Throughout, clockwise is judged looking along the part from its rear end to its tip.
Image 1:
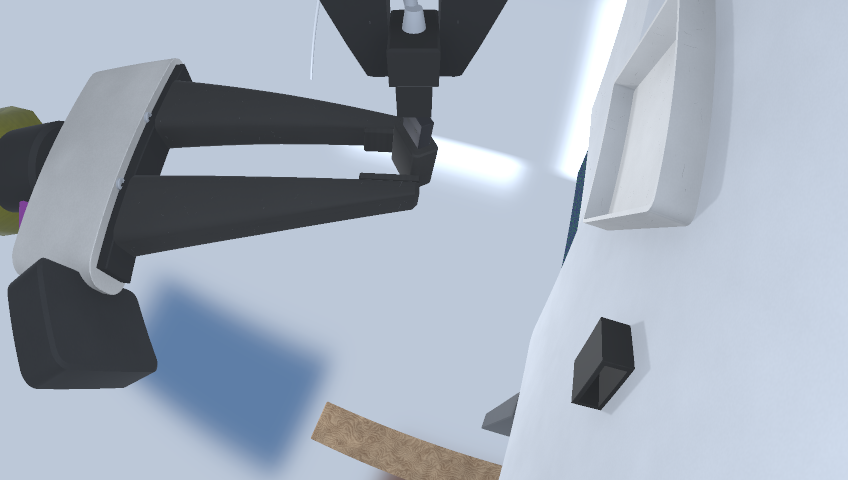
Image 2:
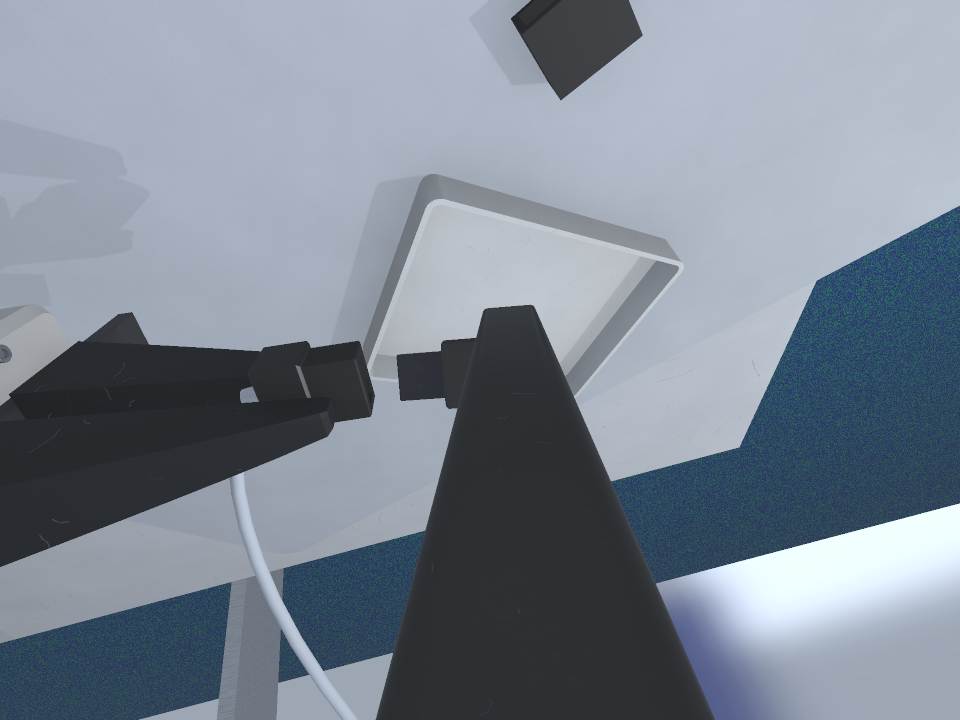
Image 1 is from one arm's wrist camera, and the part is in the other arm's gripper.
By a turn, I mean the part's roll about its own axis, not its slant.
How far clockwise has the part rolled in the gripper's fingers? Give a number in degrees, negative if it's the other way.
27
